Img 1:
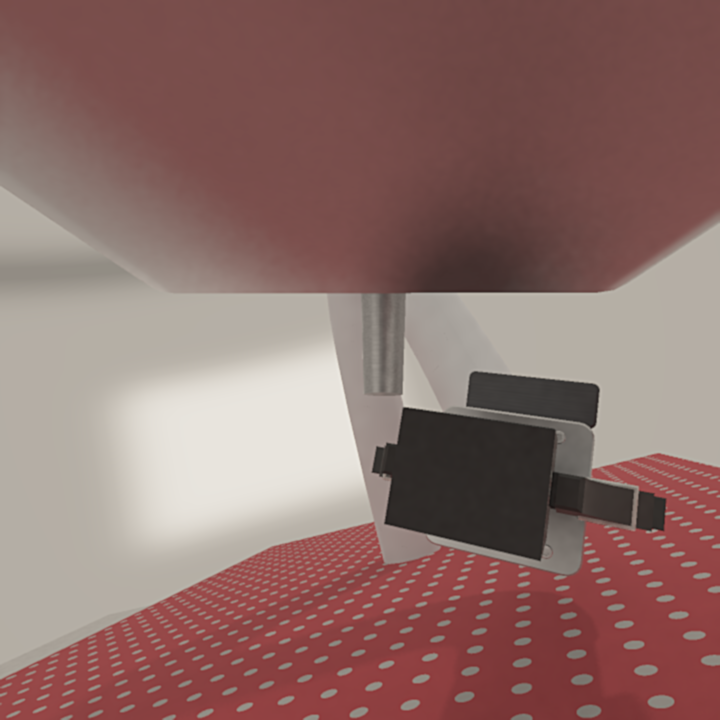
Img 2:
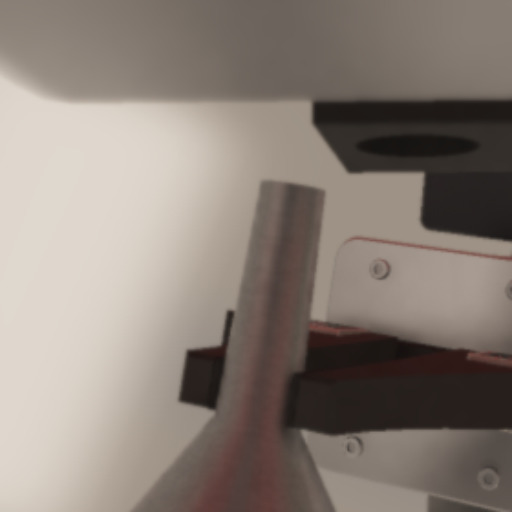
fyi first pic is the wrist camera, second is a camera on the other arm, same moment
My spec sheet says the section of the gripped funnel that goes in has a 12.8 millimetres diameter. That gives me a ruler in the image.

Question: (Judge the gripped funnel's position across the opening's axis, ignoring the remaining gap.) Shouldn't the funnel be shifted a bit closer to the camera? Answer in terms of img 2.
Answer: Yes
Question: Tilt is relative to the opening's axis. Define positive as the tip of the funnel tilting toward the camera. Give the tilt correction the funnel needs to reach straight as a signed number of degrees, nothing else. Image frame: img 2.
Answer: -4
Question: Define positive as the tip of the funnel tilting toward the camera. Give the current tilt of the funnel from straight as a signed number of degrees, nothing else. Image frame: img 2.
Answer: 4
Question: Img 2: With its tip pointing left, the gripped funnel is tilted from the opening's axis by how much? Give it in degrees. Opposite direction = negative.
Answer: -9
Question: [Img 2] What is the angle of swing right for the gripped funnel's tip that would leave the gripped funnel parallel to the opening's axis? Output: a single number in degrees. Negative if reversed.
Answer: -9
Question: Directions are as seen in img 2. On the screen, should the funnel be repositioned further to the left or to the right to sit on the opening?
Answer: It should be repositioned further to the right.
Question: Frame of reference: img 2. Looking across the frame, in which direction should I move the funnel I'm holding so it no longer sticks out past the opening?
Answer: To the right.
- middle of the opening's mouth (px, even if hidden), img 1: (470, 422)
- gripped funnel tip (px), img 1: (383, 394)
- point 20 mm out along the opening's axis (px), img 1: (479, 351)
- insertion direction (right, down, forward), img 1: [-0.17, 0.97, -0.15]
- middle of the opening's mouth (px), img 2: (417, 146)
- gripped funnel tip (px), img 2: (293, 185)
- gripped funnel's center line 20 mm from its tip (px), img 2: (273, 312)
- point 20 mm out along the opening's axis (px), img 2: (418, 291)
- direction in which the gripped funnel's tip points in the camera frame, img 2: [0.15, -0.99, 0.05]
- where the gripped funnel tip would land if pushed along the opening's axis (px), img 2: (293, 168)
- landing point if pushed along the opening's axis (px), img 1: (381, 404)
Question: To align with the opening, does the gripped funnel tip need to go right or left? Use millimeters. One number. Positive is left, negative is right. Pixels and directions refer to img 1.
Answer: -24
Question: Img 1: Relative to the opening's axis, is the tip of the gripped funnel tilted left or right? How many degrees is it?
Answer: 9° right
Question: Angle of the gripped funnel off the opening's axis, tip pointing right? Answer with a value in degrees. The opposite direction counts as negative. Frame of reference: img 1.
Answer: 9
